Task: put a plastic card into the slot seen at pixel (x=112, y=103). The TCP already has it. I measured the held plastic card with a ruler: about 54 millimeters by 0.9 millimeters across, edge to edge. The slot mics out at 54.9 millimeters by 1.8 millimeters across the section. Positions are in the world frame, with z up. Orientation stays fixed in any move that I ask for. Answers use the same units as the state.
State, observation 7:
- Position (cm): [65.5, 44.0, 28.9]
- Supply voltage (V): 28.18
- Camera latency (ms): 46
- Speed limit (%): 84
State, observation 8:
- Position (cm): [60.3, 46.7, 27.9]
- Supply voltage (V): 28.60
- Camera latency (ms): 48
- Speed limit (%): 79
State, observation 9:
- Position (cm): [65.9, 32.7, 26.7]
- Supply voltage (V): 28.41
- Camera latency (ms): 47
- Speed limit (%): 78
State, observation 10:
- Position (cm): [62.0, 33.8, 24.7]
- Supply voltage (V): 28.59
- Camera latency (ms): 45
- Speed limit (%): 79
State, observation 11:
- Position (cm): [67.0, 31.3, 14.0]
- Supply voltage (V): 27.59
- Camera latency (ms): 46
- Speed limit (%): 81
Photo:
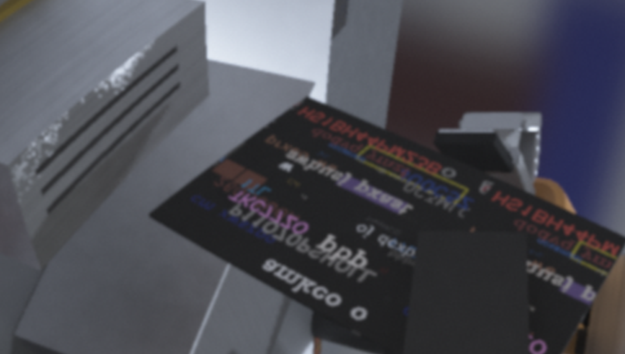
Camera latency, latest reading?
46 ms
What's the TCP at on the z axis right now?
14.0
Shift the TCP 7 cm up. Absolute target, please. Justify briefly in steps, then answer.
Now at [67.0, 31.3, 14.0]
Move by [0.0, 0.0, 7.0]
x: 67.0 + 0.0 = 67.0
y: 31.3 + 0.0 = 31.3
z: 14.0 + 7.0 = 21.0
=> [67.0, 31.3, 21.0]
